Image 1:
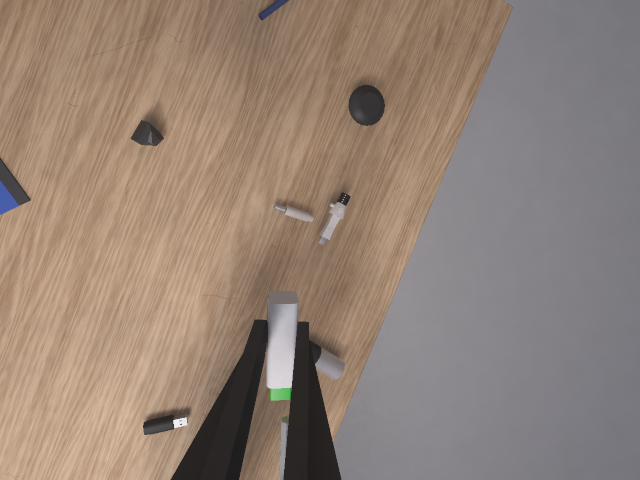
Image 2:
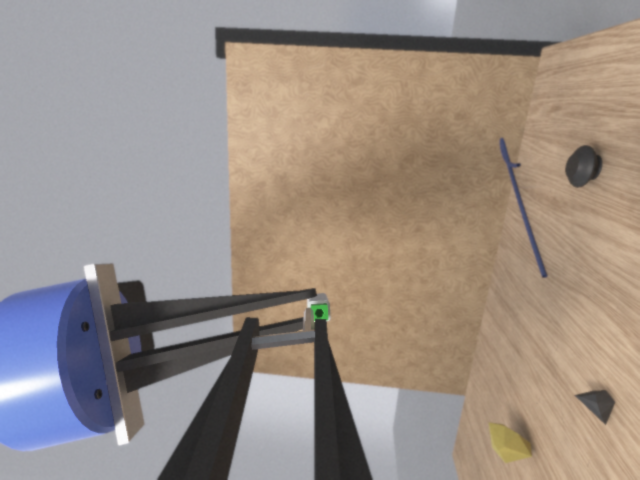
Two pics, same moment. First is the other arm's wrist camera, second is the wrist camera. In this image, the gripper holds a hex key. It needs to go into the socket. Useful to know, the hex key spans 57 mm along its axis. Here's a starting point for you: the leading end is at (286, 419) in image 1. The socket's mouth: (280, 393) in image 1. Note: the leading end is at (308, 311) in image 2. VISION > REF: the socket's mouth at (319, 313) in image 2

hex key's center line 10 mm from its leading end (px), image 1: (285, 440)
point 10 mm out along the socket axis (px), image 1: (279, 414)
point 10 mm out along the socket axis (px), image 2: (320, 316)
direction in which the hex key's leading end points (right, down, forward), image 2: [-0.03, 0.03, 1.00]
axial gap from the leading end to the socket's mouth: 0.8 cm
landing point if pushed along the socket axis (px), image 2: (308, 309)
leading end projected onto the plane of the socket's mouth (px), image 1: (287, 401)
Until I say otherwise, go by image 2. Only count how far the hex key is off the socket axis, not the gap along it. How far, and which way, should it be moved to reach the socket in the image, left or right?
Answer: 5 mm right
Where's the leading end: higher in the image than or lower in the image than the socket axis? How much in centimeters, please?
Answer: higher, 0.2 cm
